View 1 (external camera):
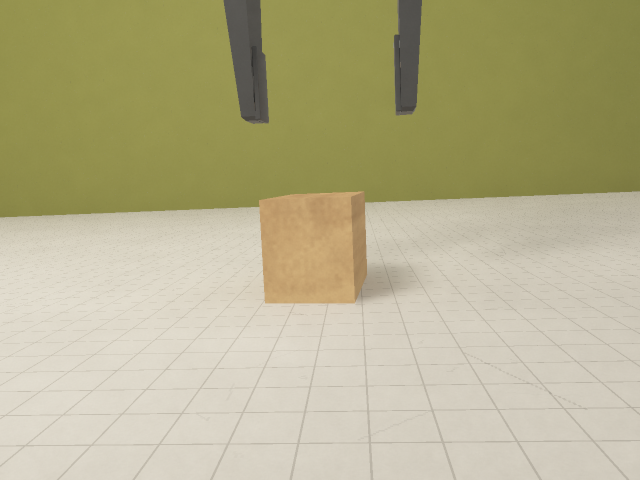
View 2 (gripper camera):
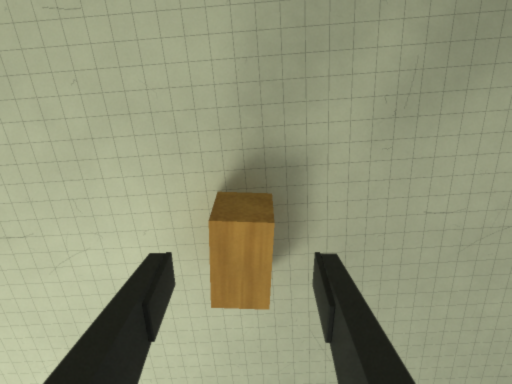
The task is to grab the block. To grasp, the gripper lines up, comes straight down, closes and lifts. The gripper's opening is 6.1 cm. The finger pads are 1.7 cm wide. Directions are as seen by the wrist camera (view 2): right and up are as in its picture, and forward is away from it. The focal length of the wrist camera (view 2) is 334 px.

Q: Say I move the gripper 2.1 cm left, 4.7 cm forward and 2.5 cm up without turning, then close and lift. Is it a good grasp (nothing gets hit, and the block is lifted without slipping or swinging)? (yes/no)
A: no

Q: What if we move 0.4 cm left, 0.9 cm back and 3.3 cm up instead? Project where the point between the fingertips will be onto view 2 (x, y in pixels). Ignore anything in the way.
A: [232, 193]

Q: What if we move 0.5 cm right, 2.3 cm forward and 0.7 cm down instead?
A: [254, 272]

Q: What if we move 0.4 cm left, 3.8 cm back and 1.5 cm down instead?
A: [227, 342]

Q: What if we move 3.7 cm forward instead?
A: [245, 253]

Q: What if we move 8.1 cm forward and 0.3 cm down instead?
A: [247, 246]

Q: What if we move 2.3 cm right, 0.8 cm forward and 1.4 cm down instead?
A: [293, 295]

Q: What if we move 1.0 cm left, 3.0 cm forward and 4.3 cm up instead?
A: [226, 174]
